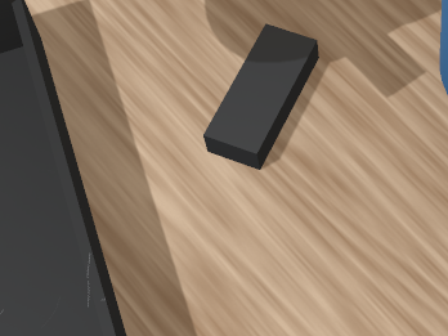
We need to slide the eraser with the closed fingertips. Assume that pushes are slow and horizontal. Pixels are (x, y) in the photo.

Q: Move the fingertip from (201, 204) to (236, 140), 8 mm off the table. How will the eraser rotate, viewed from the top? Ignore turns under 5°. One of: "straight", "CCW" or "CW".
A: straight
